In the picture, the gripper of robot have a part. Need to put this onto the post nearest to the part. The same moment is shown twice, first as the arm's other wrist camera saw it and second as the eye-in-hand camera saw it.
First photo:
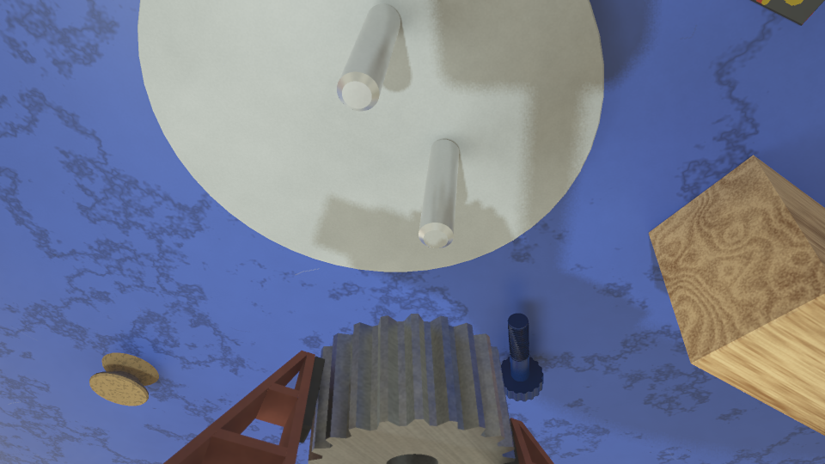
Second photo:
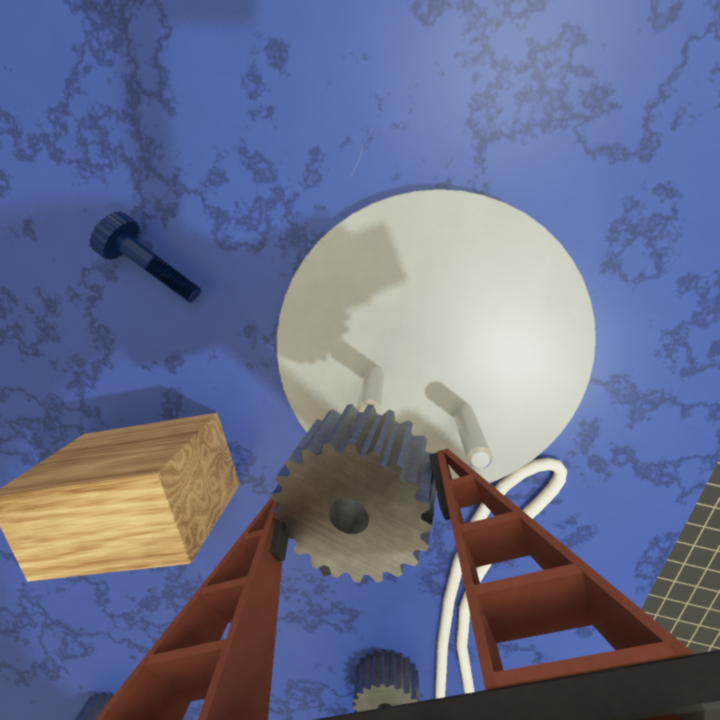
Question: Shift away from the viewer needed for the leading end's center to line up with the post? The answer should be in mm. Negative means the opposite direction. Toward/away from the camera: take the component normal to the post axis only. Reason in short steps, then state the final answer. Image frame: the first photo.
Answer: The first photo: leading end at (409, 365), post at (435, 239)
The second photo: leading end at (367, 467), post at (368, 412)
Let g be the gap along the axis, d the offset away from the first photo's camera, and s the offset to the right in the first photo
s ≈ -3.3 mm
In the first photo it looks 30.8 mm out along the axis: 0.69 g + 0.73 d + 0.01 s = 30.8
In the second photo it looks 16.6 mm out along the axis: 0.42 g - 0.61 d + 0.68 s = 16.6
Solving: g = 44.8 mm, d = -0.1 mm
=> 0.1

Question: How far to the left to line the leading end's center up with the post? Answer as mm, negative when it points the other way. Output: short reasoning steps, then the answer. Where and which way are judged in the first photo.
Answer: Leading end at (409, 365), post at (435, 239)
Gap along the axis ≈ 45.0 mm
Pushed straight on, it lands at (424, 237)
Its miss has a component of 10.9 px to the left
Scale that way ≈ 3.32 px/mm
Offset = 10.9 / 3.32 = 3.3 mm
=> -3.3

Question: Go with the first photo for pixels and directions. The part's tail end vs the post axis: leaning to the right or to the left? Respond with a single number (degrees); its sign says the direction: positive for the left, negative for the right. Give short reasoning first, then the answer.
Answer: Leading end at (409, 365)
20 mm back along its center line: (411, 449)
If it were straight, that would be at (399, 446)
The difference has a component of 12.8 px to the right
At about 4.68 px/mm, that's 12.8 / 4.68 = 2.7 mm
Its tail end leans asin(2.7 / 20) = 8° that way, so its leading end points to the left
=> -8

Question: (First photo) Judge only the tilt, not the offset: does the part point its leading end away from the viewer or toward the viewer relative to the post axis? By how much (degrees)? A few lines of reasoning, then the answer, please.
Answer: Leading end at (409, 365)
20 mm back along its center line: (411, 449)
If it were straight, that would be at (399, 446)
The difference has a component of 2.7 px away from the viewer
At about 2.16 px/mm, that's 2.7 / 2.16 = 1.2 mm
Its tail end leans asin(1.2 / 20) = 3° that way, so its leading end points toward the viewer
=> 3 deg toward

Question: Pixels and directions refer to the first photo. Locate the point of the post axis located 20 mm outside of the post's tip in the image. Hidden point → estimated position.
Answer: (430, 289)

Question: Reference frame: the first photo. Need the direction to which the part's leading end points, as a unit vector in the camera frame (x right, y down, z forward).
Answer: [-0.03, -0.73, 0.69]

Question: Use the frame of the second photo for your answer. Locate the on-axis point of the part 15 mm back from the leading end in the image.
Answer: (355, 497)

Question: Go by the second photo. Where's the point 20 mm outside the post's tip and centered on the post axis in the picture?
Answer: (364, 435)

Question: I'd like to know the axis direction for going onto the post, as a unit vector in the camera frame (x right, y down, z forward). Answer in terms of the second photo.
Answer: [0.09, -0.28, 0.96]

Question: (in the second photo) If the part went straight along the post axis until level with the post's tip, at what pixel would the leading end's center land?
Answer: (374, 408)

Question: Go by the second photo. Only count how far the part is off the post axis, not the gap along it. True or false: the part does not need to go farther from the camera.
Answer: False

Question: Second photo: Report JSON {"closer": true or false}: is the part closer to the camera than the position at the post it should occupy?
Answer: {"closer": true}
